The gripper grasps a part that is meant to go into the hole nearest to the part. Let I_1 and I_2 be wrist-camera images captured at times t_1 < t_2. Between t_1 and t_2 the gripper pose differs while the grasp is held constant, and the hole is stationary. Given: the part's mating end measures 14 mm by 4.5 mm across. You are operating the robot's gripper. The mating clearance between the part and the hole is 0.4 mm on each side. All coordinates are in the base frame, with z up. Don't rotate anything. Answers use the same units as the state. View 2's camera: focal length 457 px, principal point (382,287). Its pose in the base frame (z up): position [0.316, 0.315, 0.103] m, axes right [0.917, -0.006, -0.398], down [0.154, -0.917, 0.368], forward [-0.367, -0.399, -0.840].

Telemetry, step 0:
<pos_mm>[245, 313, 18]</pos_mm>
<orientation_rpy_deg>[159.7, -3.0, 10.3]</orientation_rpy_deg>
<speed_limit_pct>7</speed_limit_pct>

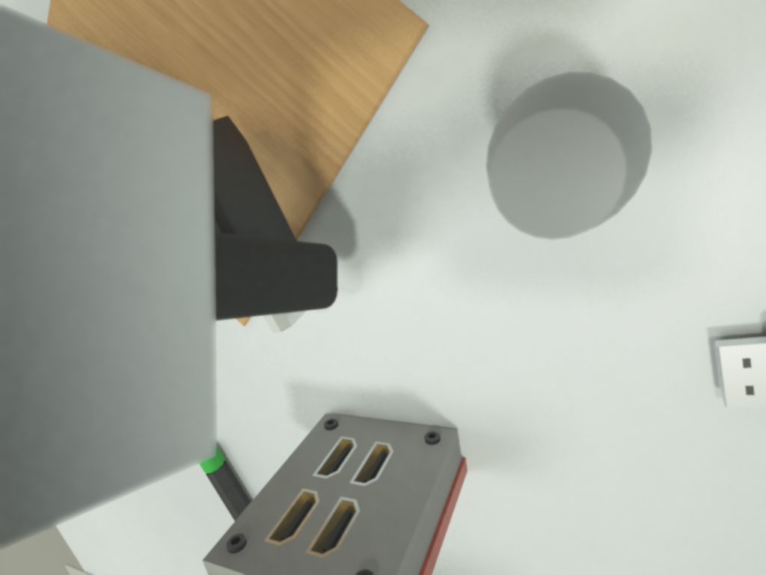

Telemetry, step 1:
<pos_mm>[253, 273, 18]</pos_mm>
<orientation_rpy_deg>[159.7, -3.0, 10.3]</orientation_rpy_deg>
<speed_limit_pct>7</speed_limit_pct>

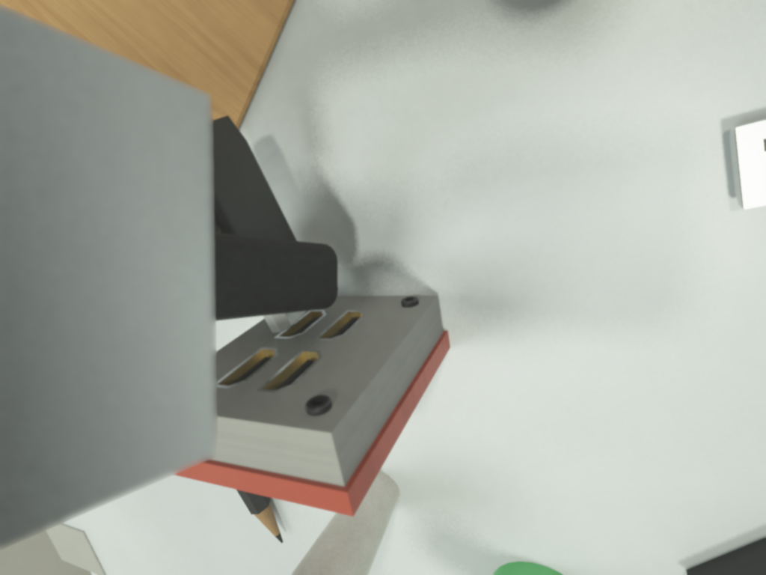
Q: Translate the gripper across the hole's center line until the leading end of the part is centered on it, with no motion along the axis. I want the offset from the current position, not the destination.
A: [0, 0, -2]
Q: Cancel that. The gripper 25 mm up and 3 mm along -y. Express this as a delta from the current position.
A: [0, -3, 25]
